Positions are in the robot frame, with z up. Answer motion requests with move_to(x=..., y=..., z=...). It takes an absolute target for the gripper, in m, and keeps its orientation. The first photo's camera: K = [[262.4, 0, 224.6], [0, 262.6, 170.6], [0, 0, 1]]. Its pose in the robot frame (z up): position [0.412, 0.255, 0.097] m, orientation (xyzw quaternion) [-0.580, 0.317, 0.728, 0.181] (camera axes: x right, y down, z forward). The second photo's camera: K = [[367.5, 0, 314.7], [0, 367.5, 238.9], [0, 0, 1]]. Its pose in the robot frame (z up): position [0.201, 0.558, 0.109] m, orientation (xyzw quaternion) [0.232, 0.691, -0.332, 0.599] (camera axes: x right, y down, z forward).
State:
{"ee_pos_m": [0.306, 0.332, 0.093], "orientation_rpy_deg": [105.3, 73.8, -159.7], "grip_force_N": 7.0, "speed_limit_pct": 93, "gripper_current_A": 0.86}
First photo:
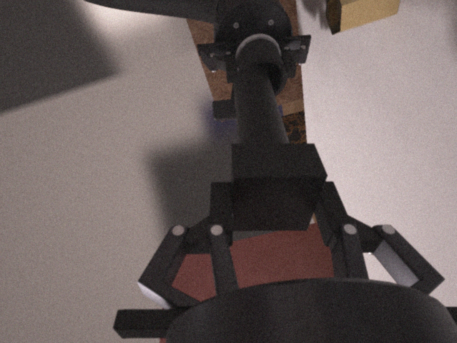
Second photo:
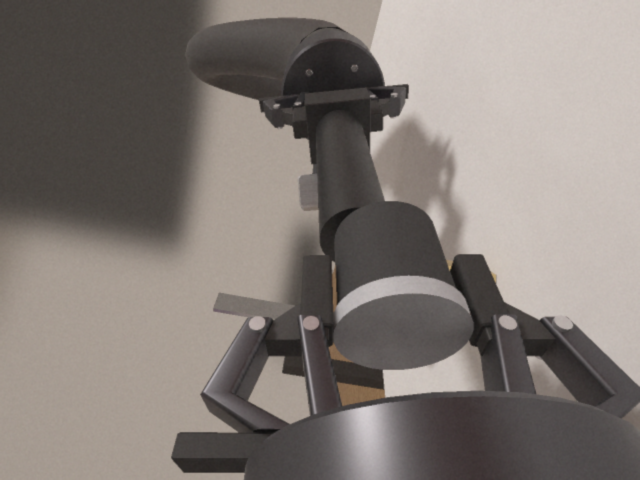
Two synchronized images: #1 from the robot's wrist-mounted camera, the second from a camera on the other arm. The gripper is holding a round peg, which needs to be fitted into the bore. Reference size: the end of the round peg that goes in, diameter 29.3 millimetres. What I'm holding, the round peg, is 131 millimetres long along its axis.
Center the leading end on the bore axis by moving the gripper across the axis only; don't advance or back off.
move_to(x=0.304, y=0.331, z=0.083)
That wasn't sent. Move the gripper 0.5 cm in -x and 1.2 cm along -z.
move_to(x=0.301, y=0.332, z=0.081)
